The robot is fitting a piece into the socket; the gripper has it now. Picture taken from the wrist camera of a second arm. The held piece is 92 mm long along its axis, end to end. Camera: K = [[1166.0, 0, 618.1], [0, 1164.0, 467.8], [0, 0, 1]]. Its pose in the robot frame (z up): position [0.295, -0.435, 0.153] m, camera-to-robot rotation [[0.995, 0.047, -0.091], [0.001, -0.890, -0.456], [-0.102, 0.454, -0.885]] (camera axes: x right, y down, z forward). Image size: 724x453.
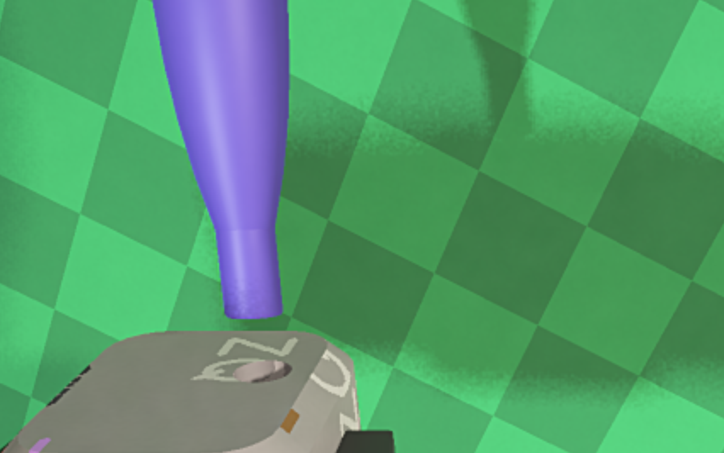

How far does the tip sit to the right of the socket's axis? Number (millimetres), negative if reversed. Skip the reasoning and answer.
0
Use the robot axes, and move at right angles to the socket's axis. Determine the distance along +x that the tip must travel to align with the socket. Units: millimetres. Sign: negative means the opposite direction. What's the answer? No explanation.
0
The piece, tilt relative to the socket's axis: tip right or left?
Left
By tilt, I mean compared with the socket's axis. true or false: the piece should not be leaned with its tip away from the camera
false
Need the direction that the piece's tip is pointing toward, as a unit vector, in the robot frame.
[0.03, -0.98, 0.18]
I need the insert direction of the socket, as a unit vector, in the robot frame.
[0.00, -1.00, -0.01]
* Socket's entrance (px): (262, 371)
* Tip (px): (254, 314)
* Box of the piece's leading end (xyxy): [225, 310, 283, 319]
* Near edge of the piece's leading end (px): (255, 319)
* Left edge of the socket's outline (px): (233, 374)
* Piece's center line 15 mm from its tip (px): (236, 145)
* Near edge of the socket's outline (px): (264, 382)
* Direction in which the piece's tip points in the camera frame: [0.02, 0.96, 0.29]
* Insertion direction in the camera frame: [0.00, 0.89, 0.46]
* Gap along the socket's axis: 6 mm
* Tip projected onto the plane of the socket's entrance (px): (263, 371)
